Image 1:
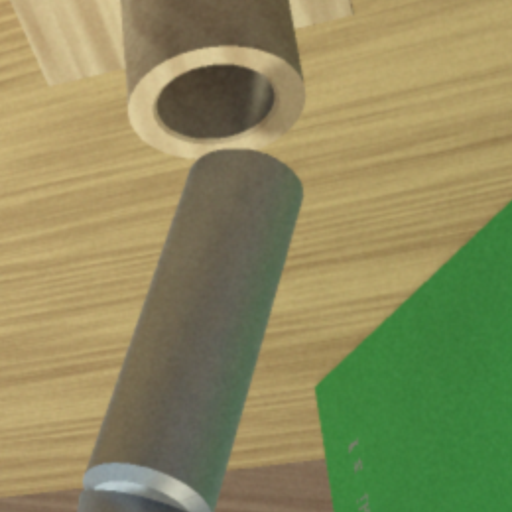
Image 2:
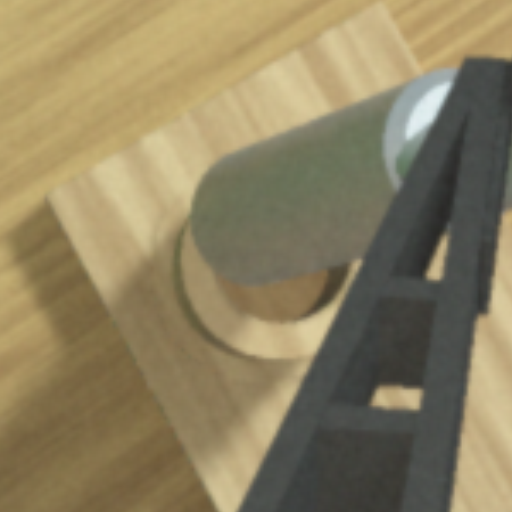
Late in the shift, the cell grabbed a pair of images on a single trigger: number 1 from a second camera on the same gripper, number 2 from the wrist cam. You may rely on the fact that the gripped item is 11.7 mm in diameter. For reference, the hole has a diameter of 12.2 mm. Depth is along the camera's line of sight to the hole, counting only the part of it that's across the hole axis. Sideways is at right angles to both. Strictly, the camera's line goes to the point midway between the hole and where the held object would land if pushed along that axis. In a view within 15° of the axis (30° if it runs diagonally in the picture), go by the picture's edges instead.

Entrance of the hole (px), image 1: (215, 105)
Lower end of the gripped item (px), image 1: (247, 178)
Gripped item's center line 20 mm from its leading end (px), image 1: (202, 320)
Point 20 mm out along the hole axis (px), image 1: (232, 247)
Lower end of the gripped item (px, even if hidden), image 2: (250, 218)
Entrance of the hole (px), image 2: (284, 252)
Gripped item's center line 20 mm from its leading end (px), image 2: (340, 187)
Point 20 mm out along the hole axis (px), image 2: (303, 241)
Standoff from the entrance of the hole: 7.8 mm
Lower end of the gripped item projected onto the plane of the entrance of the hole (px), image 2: (244, 223)
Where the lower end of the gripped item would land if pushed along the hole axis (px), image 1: (240, 125)
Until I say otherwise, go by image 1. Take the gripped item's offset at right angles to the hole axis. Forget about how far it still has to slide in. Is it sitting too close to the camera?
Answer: No
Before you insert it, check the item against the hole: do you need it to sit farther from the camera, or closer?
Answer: Closer
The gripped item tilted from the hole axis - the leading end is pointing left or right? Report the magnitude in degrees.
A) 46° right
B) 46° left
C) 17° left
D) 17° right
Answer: D
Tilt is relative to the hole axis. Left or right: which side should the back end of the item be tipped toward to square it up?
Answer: Right
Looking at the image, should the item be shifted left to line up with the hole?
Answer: Yes
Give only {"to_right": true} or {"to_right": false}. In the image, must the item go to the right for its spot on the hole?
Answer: {"to_right": false}
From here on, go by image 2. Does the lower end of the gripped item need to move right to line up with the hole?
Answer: Yes
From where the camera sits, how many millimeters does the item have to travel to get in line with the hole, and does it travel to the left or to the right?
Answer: 3.7 mm, to the right
